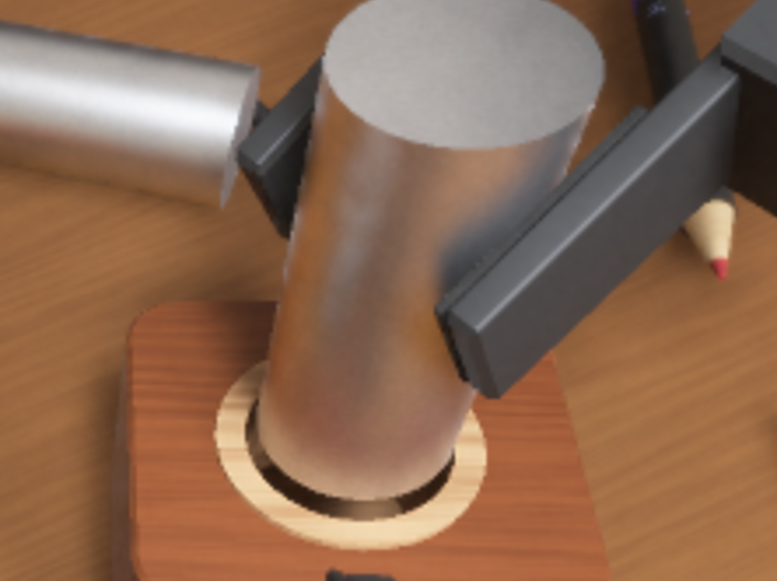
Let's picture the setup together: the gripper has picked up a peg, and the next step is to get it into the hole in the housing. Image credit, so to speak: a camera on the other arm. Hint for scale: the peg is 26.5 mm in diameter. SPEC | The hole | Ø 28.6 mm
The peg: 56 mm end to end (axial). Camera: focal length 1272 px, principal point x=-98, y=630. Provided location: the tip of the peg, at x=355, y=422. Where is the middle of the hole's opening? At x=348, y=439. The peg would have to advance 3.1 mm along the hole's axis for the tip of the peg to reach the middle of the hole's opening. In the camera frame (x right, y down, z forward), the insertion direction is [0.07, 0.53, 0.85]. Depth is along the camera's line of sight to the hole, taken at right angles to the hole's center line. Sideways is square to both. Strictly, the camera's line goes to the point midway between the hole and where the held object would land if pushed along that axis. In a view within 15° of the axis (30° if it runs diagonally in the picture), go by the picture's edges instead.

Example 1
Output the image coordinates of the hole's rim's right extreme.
x=453, y=468
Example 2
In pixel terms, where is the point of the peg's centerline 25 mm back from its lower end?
x=394, y=289
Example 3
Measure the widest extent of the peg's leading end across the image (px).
200
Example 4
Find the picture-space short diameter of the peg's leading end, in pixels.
147
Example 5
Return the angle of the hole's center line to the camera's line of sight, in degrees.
42
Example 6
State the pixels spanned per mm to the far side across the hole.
5.4
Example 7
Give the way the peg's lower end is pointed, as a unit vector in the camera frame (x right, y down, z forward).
[0.11, 0.51, 0.85]
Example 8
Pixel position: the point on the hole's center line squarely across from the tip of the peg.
x=354, y=424
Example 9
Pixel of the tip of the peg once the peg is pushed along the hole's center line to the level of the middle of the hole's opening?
x=349, y=437
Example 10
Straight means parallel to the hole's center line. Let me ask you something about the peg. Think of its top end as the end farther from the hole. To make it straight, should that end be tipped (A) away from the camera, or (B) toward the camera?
A
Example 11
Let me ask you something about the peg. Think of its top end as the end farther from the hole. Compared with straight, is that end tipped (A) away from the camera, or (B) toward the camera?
B
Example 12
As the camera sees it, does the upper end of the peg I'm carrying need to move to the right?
Yes
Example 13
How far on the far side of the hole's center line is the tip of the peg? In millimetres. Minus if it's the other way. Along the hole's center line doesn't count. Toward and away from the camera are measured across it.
0.4
